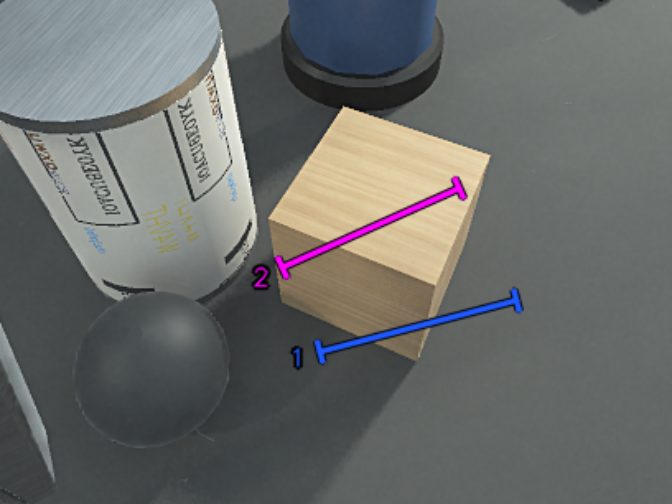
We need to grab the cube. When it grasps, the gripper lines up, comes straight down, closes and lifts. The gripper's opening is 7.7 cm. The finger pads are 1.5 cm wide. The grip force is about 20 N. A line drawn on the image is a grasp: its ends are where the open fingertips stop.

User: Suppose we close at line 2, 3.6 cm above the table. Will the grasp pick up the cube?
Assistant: No
